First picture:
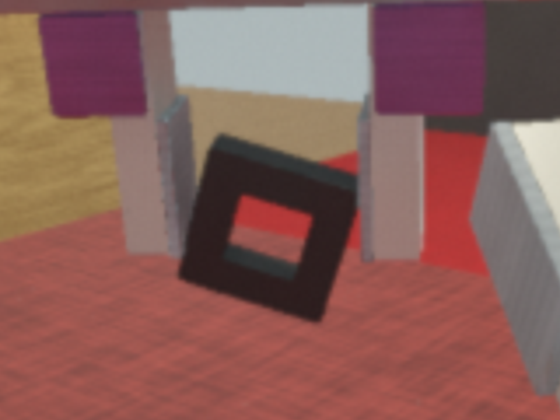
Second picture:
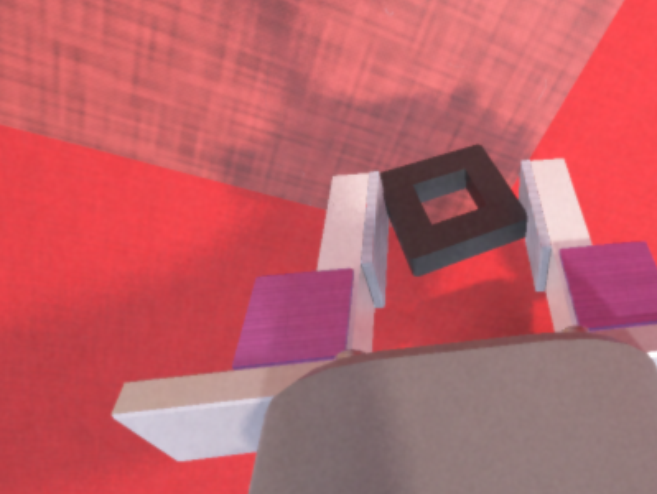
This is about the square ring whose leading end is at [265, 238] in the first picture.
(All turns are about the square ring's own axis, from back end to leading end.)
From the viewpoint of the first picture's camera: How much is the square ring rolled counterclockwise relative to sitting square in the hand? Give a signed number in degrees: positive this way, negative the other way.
-18.1
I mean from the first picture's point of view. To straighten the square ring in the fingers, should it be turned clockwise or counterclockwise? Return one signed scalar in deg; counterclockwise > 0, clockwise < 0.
18.1
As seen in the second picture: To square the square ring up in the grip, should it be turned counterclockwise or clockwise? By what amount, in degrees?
18.1° clockwise
